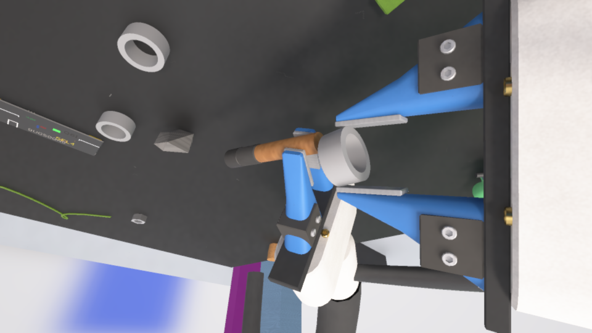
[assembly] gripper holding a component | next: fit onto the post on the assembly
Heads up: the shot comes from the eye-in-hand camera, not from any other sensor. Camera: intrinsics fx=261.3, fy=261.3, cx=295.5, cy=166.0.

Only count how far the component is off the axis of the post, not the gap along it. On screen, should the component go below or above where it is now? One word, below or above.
above
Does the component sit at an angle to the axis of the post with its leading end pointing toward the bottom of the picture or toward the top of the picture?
down
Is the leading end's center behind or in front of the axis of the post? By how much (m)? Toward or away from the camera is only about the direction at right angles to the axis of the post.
in front, 0.0022 m
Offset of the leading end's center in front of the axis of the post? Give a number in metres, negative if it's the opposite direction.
+0.0022
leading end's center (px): (333,160)
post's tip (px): (319,142)
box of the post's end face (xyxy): [313, 131, 325, 153]
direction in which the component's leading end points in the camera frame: [-0.75, 0.27, 0.60]
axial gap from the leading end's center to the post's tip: 0.0070 m
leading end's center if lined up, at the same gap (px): (333,140)
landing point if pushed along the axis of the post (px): (320,162)
